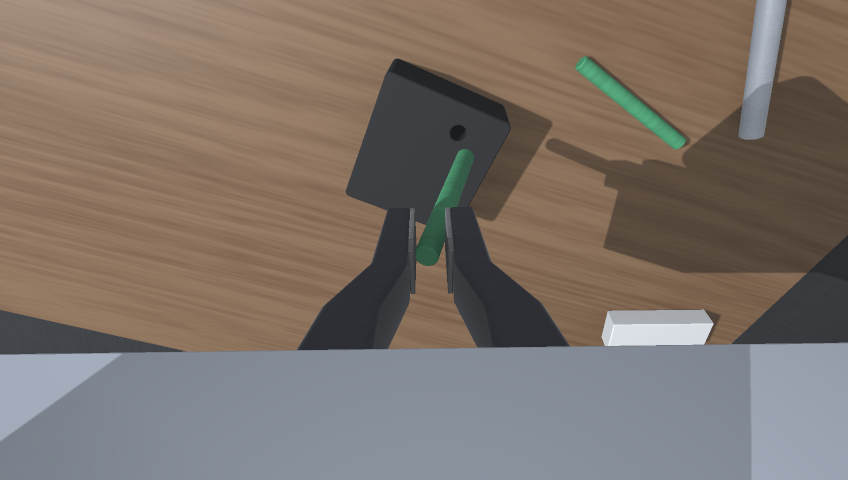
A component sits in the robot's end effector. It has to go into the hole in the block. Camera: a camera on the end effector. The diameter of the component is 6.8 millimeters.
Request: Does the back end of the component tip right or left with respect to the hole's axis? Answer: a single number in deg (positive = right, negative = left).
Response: -11
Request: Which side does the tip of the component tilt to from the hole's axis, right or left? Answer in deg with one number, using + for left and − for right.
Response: -11
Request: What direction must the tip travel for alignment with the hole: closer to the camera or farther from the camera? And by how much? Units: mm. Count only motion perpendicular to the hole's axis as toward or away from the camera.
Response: 1.0 mm closer
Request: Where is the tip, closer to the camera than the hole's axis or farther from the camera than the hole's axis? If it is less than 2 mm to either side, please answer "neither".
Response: neither
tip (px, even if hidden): (465, 156)
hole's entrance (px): (458, 133)
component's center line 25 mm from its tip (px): (454, 185)
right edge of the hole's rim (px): (466, 132)
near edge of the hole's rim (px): (457, 125)
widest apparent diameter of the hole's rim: 17 px
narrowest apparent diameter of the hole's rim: 16 px
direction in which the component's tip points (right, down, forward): [0.24, -0.56, 0.79]
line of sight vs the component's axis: 25°
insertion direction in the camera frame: [0.06, -0.57, 0.82]
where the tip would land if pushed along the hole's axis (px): (464, 135)
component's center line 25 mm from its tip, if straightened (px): (467, 185)
